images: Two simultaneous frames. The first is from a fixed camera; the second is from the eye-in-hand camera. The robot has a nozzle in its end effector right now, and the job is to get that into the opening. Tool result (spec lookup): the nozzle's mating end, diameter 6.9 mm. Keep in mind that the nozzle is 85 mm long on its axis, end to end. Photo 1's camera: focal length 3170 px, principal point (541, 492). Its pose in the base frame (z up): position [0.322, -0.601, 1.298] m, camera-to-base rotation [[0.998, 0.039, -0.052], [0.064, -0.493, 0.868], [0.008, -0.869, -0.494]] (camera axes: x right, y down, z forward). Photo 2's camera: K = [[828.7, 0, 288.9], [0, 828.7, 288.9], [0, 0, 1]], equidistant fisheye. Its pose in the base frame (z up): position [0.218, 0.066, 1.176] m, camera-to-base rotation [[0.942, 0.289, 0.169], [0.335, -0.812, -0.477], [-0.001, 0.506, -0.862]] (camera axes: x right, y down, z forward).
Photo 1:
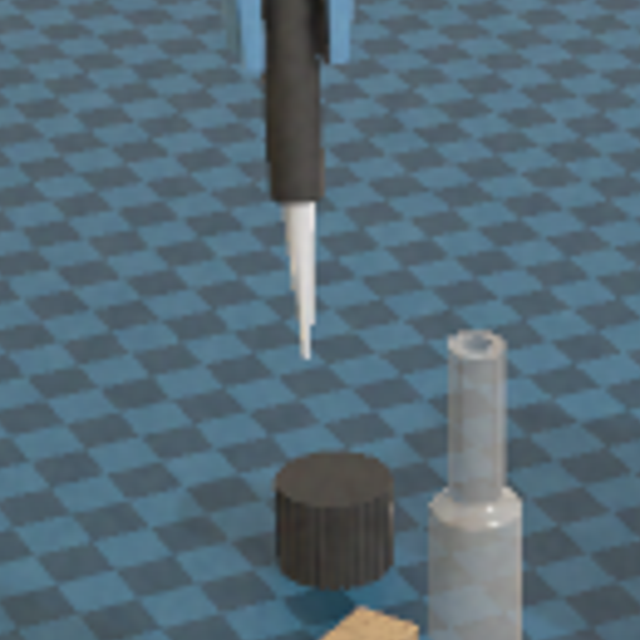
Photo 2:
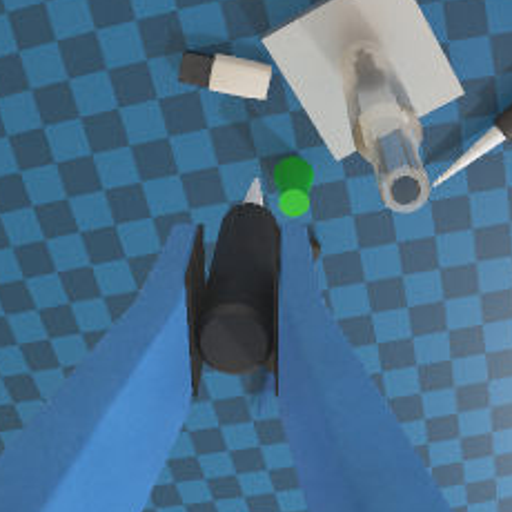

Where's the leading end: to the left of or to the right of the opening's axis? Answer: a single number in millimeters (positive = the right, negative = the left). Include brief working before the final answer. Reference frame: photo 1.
Leading end at (307, 357), opening at (476, 343)
Gap along the axis ≈ 0.2 mm
Pushed straight in, it lands at (307, 358)
Its miss has a component of 169.1 px to the left
Scale that way ≈ 4.73 px/mm
Offset = 169.1 / 4.73 = 35.8 mm
Answer: -35.8
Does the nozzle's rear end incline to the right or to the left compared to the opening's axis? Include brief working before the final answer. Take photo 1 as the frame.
Leading end at (307, 357)
50 mm back along its center line: (293, 128)
If it were straight, that would be at (300, 138)
The difference has a component of 7.1 px to the left
At about 4.92 px/mm, that's 7.1 / 4.92 = 1.4 mm
Its rear end leans asin(1.4 / 50) = 2° that way, so its leading end points to the right
Answer: left
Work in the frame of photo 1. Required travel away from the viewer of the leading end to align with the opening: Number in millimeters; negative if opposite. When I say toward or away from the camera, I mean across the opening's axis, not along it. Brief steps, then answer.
Photo 1: leading end at (307, 357), opening at (476, 343)
Photo 2: leading end at (256, 180), opening at (405, 190)
Let g be the gap along the axis, d the offset away from photo 1's camera, and s the offset to the right in photo 1
s ≈ -35.8 mm
In photo 1 it looks -2.9 mm out along the axis: 0.89 g + 0.45 d + 0.01 s = -2.9
In photo 2 it looks -12.9 mm out along the axis: 0.42 g - 0.77 d + 0.49 s = -12.9
Solving: g = 0.2 mm, d = -5.9 mm
Answer: 5.9
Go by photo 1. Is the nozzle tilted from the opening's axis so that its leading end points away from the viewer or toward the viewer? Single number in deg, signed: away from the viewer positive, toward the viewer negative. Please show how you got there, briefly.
If it were straight, the nozzle would be seen about 63° from end-on
It's seen about 70° from end-on
Its rear end leans 70 - 63 = 7° away from the viewer, so its leading end points toward the viewer
Answer: -7
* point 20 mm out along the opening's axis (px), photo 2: (416, 226)
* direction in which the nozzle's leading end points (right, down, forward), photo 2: [0.00, -0.40, 0.92]
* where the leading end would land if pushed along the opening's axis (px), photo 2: (256, 180)
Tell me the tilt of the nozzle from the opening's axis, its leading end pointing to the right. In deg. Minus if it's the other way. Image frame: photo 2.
-1
